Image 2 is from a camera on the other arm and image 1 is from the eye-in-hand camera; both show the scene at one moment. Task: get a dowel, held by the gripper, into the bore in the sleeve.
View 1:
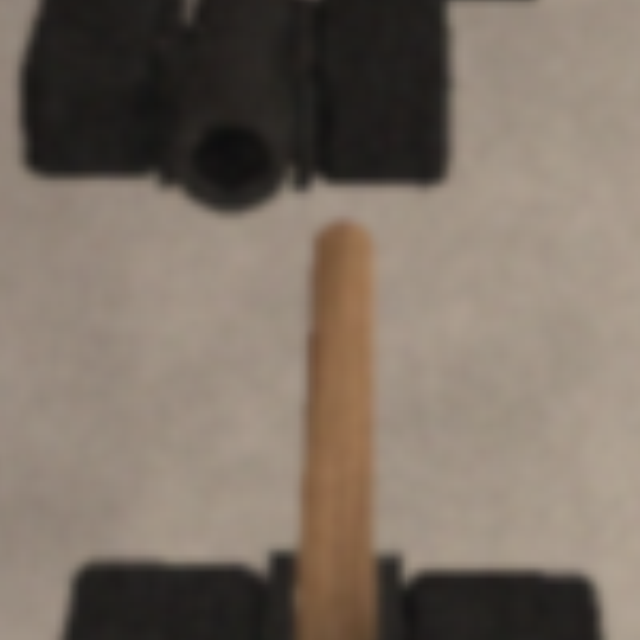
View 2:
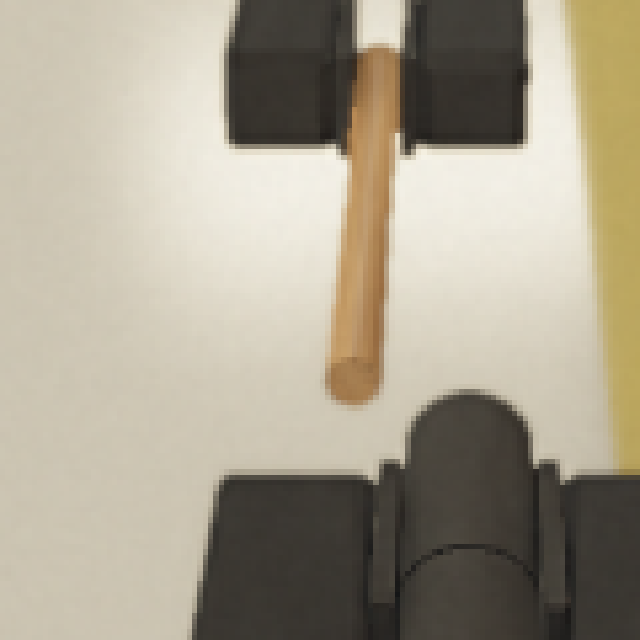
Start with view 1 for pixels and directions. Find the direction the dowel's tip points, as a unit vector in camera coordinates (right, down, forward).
[0.01, -0.40, 0.92]

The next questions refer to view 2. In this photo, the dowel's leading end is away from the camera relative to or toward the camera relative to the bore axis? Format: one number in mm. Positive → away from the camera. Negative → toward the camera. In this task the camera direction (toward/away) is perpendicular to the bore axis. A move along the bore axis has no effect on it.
2.2

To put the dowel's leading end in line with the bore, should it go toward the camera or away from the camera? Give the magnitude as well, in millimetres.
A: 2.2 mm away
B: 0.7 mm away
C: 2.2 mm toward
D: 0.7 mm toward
C

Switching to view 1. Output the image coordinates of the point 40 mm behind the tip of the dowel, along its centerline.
x=336, y=542

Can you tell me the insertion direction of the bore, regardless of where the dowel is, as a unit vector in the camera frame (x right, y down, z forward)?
[0.01, -0.40, 0.92]

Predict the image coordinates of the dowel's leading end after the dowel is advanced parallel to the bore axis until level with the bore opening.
x=345, y=182

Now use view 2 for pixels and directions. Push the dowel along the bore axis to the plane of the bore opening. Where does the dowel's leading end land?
x=346, y=463

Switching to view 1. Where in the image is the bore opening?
x=229, y=160

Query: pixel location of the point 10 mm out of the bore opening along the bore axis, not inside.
x=223, y=217

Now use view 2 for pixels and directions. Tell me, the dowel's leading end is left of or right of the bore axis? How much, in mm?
left, 9.5 mm

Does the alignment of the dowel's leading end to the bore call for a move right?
yes

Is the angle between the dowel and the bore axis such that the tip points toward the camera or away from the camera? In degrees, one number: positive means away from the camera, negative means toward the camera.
0

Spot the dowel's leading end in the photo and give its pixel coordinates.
x=353, y=382

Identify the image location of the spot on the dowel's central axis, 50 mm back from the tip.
x=376, y=113

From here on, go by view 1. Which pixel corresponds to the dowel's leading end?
x=343, y=248

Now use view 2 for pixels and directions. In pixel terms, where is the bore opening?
x=469, y=444

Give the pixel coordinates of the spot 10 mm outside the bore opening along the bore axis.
x=469, y=373

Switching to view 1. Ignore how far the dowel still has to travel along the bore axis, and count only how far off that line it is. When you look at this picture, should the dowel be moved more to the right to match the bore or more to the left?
left

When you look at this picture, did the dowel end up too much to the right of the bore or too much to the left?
right
